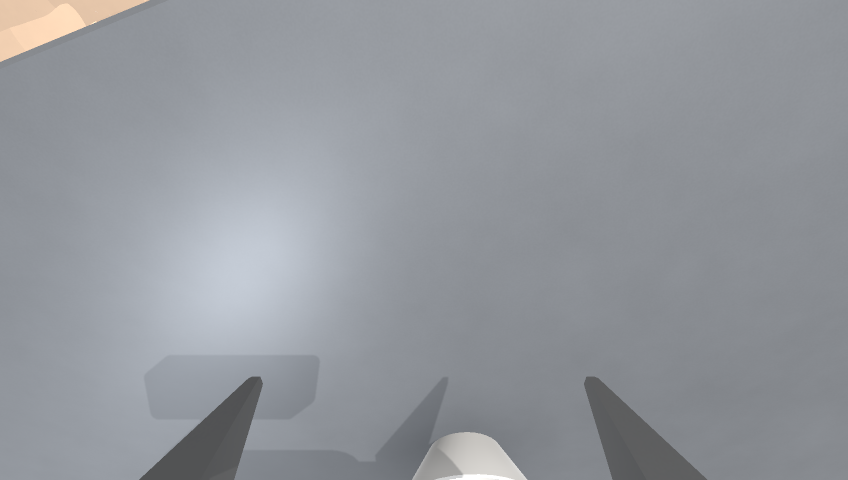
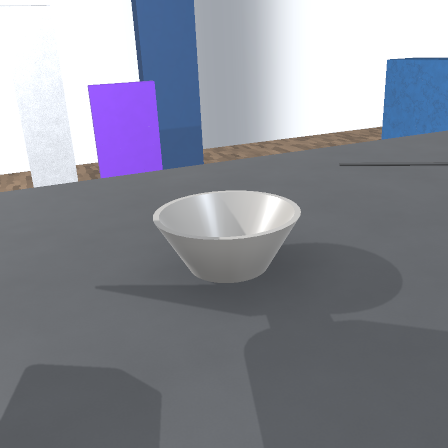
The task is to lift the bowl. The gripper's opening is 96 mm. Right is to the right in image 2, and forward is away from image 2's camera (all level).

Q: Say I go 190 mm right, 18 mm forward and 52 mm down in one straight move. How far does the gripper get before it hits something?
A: About 126 mm
